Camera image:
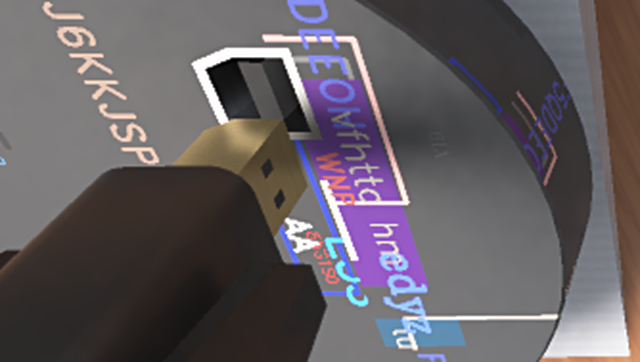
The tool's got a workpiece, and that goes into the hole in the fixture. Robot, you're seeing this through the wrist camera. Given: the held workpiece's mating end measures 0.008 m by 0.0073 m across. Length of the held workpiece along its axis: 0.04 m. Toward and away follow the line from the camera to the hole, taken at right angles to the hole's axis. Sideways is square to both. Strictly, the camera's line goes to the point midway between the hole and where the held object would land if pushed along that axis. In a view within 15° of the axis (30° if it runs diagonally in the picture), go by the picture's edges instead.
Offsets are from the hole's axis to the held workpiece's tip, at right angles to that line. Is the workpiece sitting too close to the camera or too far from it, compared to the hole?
Too far
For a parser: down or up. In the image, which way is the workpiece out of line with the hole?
down
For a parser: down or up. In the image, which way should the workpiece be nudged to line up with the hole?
up
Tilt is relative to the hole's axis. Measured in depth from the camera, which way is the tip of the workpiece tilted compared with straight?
Away from the camera
